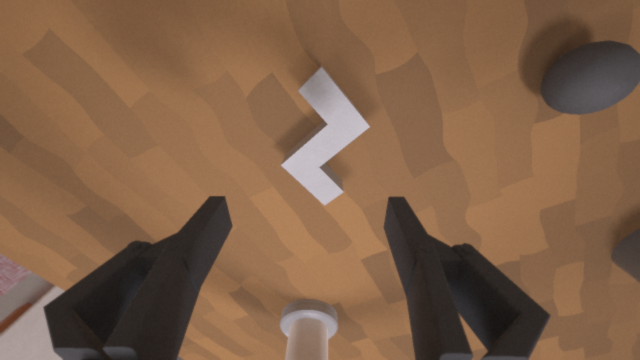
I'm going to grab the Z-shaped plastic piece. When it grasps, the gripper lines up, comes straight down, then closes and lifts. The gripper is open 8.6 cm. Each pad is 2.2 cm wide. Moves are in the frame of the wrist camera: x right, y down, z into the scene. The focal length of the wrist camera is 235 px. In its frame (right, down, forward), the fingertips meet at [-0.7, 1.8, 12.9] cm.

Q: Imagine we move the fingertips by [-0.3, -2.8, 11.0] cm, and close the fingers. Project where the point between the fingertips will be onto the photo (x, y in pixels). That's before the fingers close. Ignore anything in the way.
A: [309, 169]

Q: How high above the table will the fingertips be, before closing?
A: 0.7 cm

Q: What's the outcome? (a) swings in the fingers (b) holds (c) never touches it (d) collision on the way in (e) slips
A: b

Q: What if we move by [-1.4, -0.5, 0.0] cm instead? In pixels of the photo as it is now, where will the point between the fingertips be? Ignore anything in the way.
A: [280, 204]

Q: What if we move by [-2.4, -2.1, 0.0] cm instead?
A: [264, 175]

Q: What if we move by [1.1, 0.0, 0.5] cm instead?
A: [325, 211]

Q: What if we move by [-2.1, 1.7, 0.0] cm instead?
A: [268, 243]

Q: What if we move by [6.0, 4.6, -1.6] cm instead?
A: [428, 312]

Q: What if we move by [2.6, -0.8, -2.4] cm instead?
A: [361, 201]

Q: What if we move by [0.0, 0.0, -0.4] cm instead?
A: [306, 213]
